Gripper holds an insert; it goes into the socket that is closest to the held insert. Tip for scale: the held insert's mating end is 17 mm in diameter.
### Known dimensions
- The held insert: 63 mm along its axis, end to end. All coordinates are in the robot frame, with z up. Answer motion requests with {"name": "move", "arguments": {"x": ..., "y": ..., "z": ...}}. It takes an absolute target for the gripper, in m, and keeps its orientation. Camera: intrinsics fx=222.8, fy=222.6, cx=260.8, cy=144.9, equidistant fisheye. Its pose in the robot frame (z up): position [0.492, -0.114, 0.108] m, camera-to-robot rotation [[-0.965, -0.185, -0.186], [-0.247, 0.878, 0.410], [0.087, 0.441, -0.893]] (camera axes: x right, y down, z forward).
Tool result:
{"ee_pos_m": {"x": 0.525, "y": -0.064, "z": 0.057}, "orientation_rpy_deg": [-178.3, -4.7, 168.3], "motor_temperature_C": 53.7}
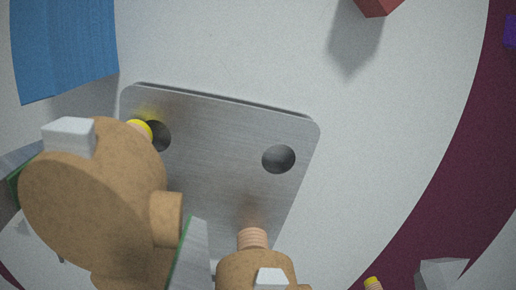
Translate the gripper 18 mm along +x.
{"name": "move", "arguments": {"x": 0.543, "y": -0.064, "z": 0.057}}

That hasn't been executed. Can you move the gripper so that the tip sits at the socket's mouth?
{"name": "move", "arguments": {"x": 0.516, "y": -0.064, "z": 0.055}}
